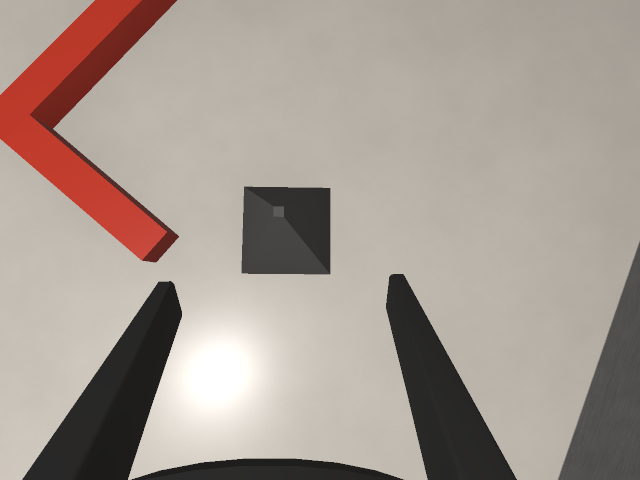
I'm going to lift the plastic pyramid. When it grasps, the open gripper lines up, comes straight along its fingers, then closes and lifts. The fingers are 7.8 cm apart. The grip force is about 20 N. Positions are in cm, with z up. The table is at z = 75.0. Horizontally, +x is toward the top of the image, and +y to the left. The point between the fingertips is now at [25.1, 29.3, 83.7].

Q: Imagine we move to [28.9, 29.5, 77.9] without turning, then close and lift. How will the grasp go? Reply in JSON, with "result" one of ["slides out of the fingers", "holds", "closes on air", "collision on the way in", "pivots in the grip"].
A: {"result": "holds"}

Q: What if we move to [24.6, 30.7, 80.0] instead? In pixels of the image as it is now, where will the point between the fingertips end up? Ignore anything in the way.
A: [256, 302]

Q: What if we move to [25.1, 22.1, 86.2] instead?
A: [508, 296]

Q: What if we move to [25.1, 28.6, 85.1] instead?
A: [300, 295]
